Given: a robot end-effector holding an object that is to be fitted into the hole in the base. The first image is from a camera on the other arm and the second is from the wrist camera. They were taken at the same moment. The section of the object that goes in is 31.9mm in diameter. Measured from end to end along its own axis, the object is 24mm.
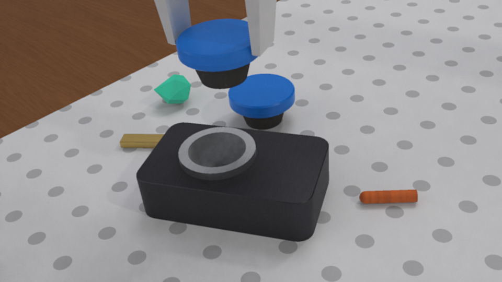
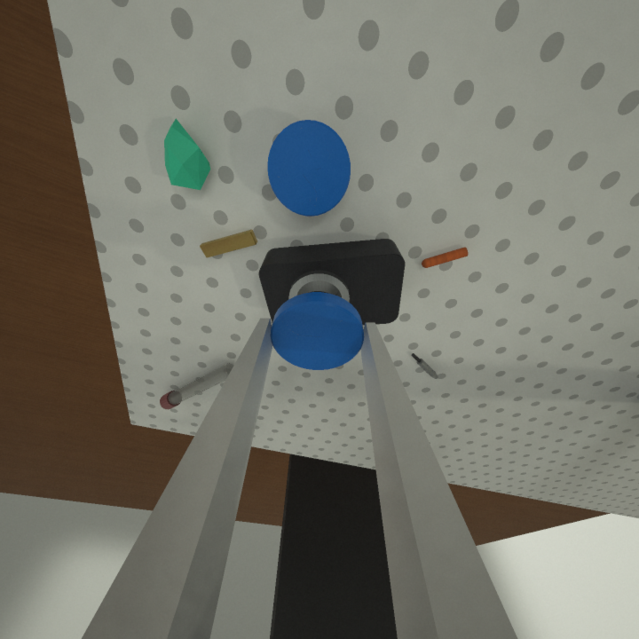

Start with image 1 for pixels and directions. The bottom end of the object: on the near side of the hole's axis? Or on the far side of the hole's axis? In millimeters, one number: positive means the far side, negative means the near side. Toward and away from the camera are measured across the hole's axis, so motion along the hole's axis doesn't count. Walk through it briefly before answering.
Image 1: leading end at (224, 77), hole at (216, 148)
Image 2: leading end at (318, 310), hole at (319, 300)
Let g be the gap along the axis, d the offset away from image 1's camera, and s the offset to the right in image 1
s ≈ 9.3 mm
In image 1 it looks 37.8 mm out along the axis: 0.81 g + 0.59 d - 0.01 s = 37.8
In image 2 it looks 5.4 mm out along the axis: 0.57 g - 0.7 d - 0.43 s = 5.4
Solving: g = 35.5 mm, d = 15.5 mm
So: +15.5
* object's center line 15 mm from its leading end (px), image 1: (220, 52)
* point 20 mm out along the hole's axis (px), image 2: (318, 318)
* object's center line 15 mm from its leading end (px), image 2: (317, 328)
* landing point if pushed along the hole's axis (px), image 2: (319, 278)
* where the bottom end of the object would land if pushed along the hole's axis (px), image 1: (231, 131)
